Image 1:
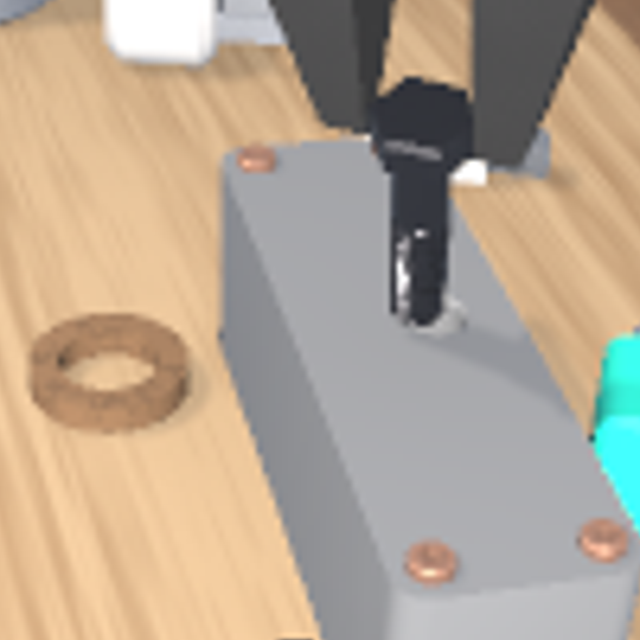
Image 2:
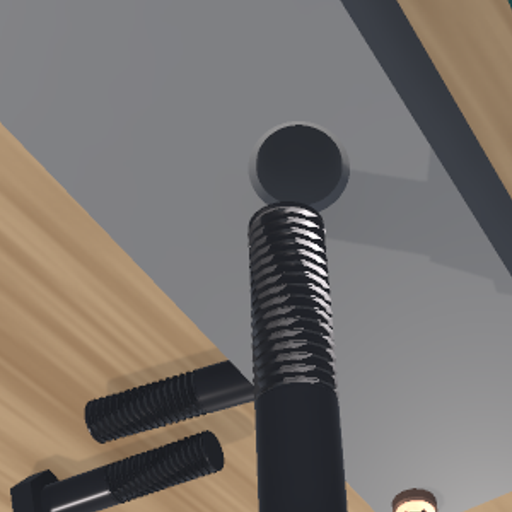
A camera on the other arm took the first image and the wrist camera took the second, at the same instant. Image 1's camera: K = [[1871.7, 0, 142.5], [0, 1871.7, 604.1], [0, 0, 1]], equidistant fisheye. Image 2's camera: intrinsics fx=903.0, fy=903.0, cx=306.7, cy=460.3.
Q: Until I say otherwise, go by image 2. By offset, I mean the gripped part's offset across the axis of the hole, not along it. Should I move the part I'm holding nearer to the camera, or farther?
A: I should move it nearer.
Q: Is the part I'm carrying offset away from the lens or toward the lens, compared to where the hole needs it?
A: It's offset away from the lens.
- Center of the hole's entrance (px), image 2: (299, 170)
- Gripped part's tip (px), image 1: (417, 305)
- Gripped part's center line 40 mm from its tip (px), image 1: (424, 115)
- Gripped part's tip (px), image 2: (286, 225)
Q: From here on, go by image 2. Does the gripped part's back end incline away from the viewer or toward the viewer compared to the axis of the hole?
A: Away
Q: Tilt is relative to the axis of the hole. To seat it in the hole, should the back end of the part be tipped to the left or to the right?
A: left
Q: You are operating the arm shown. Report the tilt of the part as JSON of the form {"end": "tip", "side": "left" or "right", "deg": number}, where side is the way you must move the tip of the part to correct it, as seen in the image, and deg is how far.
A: {"end": "tip", "side": "right", "deg": 4}
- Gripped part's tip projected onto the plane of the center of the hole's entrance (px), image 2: (286, 207)
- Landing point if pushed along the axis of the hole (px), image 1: (415, 326)
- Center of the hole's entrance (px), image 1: (433, 313)
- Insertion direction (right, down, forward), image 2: [0.00, -0.72, 0.70]
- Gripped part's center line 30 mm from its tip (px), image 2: (302, 497)
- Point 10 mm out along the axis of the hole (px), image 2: (298, 222)
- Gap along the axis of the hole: 3.6 mm
